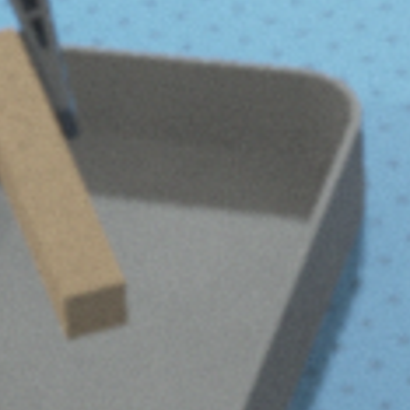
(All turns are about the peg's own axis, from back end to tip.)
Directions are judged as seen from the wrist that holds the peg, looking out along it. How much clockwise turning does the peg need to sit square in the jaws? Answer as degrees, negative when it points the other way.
+10.3

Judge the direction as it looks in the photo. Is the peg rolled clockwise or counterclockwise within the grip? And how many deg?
10.3 degrees clockwise

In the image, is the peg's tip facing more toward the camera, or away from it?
Toward

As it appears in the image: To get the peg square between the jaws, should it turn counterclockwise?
Yes
